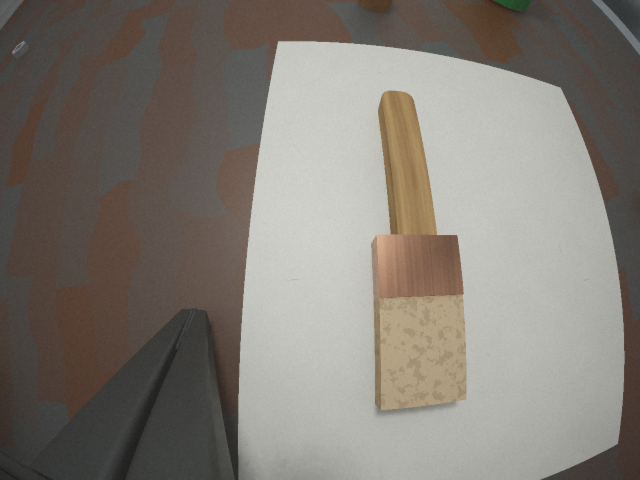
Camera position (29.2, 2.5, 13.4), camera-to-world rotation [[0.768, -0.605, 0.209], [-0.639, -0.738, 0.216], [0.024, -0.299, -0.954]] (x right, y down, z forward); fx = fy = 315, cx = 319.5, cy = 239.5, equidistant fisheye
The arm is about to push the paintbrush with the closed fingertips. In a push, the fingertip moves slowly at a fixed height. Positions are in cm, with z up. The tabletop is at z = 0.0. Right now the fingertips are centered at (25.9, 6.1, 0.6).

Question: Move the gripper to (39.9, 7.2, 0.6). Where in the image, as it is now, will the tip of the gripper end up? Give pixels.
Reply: (411, 125)

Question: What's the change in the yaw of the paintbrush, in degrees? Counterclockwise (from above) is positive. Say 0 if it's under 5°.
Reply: -17
